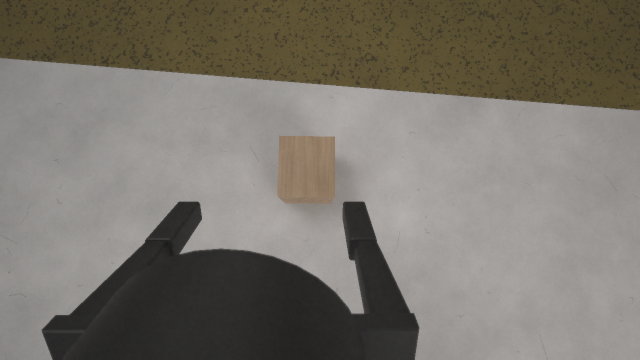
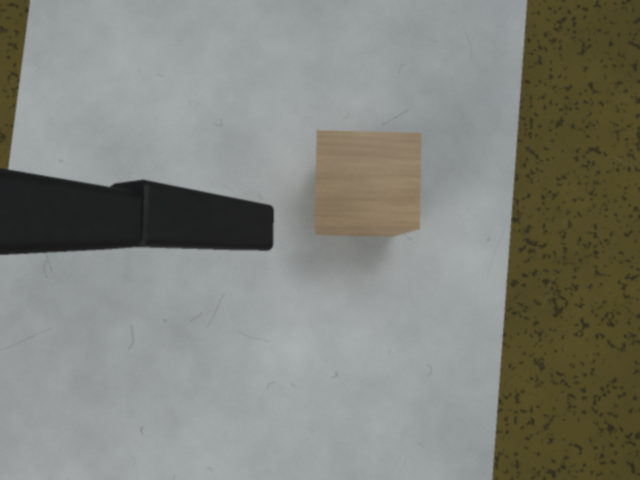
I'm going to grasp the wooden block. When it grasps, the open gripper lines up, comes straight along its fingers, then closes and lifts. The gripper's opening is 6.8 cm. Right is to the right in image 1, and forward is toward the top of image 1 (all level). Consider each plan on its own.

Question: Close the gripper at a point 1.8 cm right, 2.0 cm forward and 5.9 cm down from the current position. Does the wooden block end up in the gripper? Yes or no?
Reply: No

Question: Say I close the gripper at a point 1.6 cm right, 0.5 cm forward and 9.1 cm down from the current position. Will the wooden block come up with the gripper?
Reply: No.

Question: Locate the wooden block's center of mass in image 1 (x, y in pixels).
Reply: (307, 173)

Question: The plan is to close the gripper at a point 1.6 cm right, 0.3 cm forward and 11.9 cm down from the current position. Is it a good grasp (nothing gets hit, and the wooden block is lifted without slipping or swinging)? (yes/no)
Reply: no

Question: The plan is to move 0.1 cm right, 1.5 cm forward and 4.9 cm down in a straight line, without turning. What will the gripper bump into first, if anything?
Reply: Nothing

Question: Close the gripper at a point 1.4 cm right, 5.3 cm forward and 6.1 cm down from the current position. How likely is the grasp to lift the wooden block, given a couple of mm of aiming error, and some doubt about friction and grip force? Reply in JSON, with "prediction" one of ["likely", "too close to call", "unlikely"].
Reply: {"prediction": "too close to call"}
